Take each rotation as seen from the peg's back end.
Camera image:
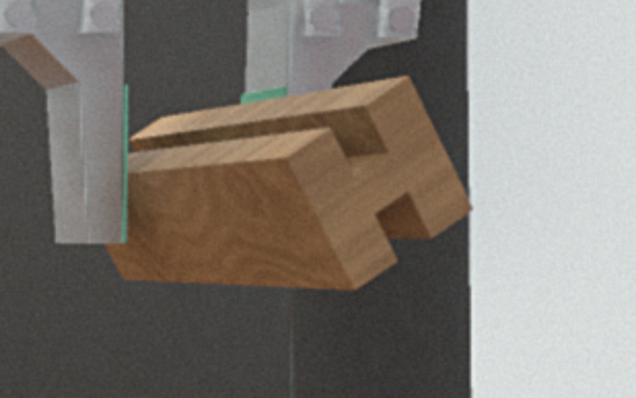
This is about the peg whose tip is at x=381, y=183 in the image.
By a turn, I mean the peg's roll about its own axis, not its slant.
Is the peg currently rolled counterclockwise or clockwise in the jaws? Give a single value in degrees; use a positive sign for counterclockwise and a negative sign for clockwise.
-31
